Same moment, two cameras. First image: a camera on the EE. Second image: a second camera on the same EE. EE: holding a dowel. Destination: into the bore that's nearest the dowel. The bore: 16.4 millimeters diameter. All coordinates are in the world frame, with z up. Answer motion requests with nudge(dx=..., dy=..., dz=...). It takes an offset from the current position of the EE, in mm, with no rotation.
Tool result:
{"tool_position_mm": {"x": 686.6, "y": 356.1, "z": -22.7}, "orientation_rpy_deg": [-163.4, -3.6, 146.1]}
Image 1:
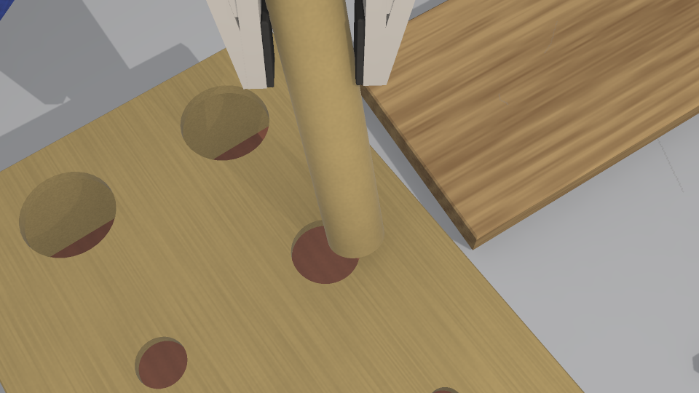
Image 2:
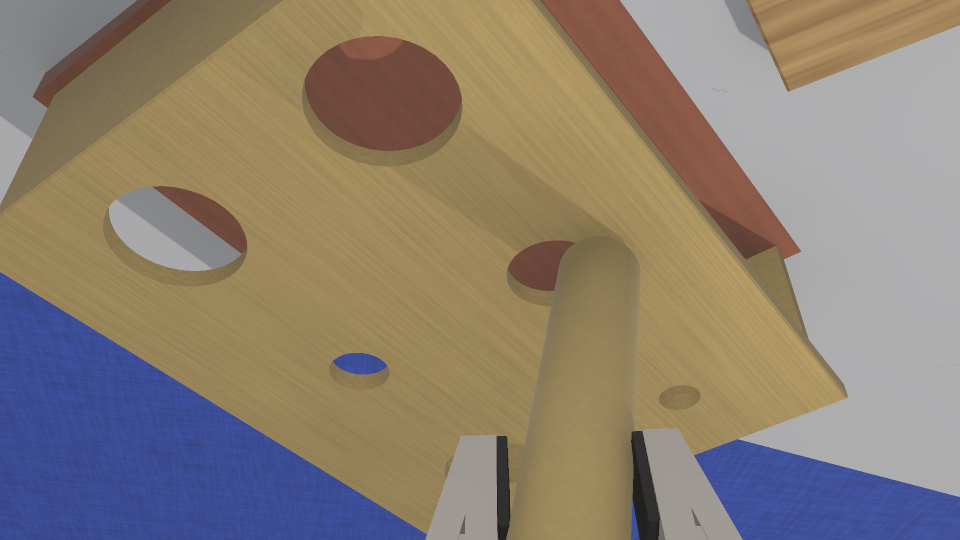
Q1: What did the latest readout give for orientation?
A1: [-163.4, -3.6, 146.1]
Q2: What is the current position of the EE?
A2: {"x": 686.6, "y": 356.1, "z": -22.7}
